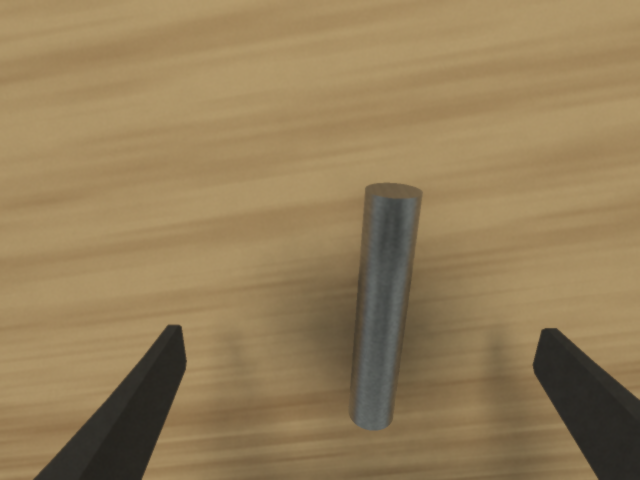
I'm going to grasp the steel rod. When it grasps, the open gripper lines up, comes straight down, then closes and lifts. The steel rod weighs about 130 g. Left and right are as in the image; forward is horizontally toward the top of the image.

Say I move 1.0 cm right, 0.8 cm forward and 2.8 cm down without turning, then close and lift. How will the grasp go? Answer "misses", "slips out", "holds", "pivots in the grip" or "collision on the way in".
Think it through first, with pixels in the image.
Open fingertips: (239, 267) and (530, 269)
Their height above the table: 0.7 cm
Way in: clear.
The fingers overlap it by 0.9 cm from their tips.
Width at the pads: 1.6 cm
Once gripped, the pads press on it head-on.
Weight: about 130 g
Center of mass: (380, 314), 1.6 cm horizontally from the middle of where it's gripped
The pads can hold that.
Answer: holds

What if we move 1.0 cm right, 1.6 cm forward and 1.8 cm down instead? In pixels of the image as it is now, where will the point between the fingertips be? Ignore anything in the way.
(391, 258)
